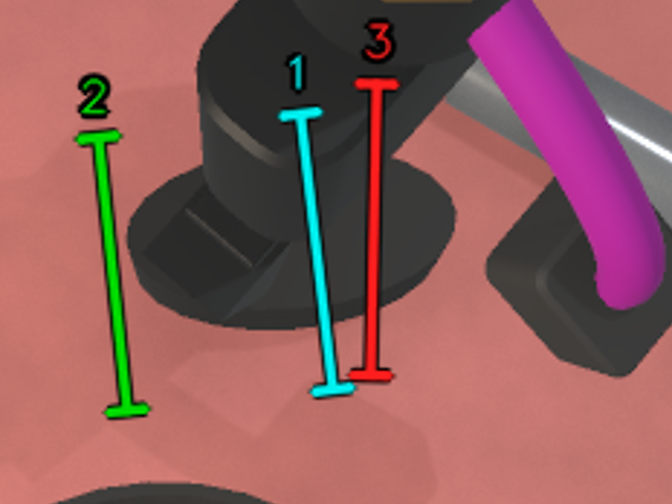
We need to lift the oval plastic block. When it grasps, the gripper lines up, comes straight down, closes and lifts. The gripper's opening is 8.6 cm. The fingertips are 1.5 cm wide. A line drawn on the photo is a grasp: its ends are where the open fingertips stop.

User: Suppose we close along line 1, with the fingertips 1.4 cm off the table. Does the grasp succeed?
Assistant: Yes.
